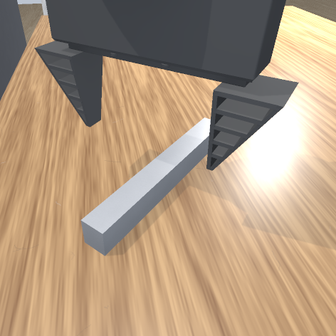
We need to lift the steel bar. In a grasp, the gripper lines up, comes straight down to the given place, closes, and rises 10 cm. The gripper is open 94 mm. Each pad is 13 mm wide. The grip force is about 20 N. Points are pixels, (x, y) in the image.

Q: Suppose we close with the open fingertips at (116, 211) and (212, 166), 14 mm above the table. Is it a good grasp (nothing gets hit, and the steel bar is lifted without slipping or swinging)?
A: No
